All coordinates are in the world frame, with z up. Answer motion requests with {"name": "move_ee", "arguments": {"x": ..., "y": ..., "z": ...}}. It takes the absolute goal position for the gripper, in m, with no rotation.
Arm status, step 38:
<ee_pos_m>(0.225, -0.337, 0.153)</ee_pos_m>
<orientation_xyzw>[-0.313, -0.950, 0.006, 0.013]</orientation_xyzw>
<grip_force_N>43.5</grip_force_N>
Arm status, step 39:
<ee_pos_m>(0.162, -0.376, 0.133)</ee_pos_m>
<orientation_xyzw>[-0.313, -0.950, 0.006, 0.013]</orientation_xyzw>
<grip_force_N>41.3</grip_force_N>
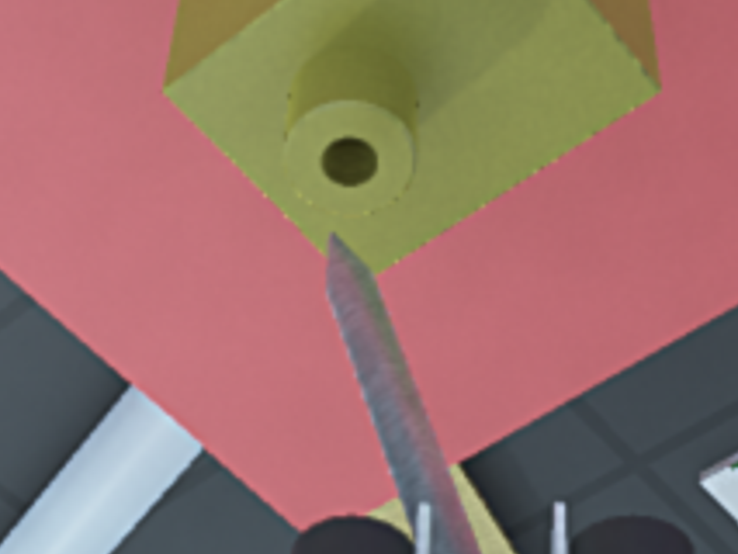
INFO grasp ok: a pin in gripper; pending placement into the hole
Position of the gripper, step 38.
(0.225, -0.337, 0.153)
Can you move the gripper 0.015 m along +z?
{"name": "move_ee", "arguments": {"x": 0.162, "y": -0.376, "z": 0.148}}
